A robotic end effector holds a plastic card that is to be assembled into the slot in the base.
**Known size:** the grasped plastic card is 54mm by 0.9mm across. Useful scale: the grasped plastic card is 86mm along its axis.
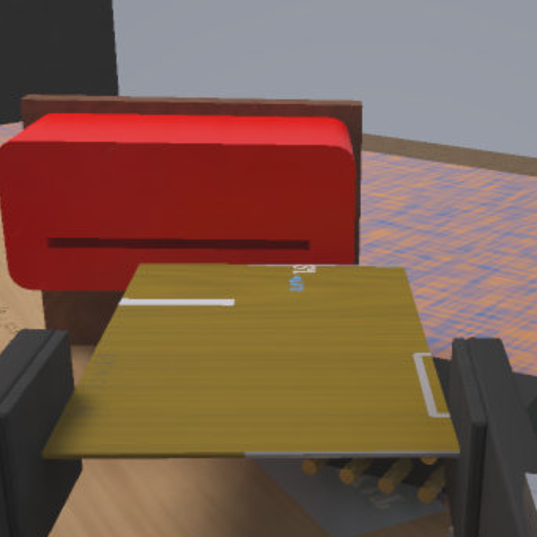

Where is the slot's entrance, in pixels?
(179, 243)

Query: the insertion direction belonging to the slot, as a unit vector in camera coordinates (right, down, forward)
[-0.05, -0.41, 0.91]

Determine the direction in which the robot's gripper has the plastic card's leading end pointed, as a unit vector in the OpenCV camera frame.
[-0.06, -0.40, 0.91]

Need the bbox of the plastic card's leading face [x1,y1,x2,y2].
[147, 263, 396, 269]

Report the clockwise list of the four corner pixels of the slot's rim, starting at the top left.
(47, 237), (308, 240), (308, 250), (48, 247)

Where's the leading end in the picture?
(272, 266)

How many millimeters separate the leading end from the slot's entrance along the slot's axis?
9.7 mm

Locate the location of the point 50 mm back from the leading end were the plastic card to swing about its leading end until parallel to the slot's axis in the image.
(263, 356)

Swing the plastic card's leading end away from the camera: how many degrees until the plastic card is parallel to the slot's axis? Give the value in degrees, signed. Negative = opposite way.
-0.4

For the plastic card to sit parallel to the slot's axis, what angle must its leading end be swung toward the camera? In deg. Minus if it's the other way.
0.4

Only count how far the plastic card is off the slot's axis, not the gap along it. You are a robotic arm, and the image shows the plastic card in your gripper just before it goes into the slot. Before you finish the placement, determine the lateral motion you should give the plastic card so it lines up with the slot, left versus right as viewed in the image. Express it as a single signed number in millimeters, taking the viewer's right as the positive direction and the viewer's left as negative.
-19.9 mm

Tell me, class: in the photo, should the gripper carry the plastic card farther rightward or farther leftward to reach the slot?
It should carry it farther leftward.

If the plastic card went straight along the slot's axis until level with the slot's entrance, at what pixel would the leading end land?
(274, 253)

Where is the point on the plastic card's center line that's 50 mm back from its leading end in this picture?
(264, 354)

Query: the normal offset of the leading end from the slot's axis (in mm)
20.2 mm

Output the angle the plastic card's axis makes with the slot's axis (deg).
0.4 deg
